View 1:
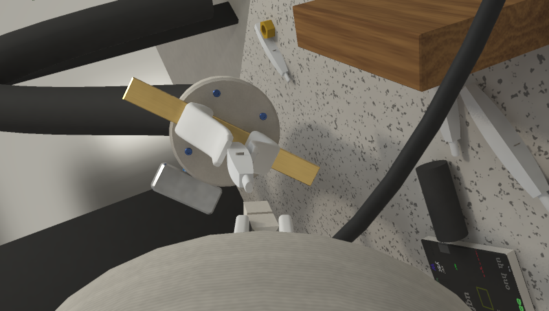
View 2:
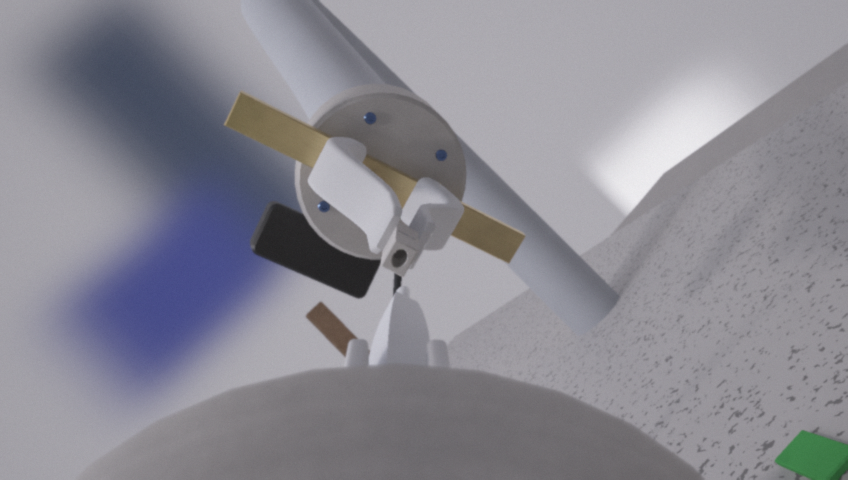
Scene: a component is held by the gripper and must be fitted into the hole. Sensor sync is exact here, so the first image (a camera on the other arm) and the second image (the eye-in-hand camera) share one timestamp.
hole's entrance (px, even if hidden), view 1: [255, 214]
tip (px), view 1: [249, 187]
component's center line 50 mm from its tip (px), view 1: [237, 157]
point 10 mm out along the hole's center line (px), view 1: [251, 204]
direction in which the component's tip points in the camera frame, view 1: [0.17, 0.24, -0.96]
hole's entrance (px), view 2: [399, 258]
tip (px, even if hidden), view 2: [402, 293]
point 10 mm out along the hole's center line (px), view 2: [398, 268]
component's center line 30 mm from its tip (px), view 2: [399, 339]
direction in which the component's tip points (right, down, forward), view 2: [-0.01, -0.26, 0.97]
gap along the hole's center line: 29.7 mm
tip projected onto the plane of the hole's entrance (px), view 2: [403, 260]
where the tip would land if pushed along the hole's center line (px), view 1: [259, 214]
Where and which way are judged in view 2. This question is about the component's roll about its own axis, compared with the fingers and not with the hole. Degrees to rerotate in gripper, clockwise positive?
-27°
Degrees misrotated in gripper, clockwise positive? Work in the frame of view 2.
+27°
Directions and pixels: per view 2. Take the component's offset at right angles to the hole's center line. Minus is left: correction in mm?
-1.4 mm
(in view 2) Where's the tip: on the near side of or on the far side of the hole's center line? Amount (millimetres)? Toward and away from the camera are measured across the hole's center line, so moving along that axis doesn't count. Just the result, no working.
far side, 0.6 mm
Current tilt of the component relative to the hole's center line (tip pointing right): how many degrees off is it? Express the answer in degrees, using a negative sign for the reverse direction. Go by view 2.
0
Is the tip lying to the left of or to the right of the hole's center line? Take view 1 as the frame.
right
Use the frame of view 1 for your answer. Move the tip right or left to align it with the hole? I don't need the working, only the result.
left
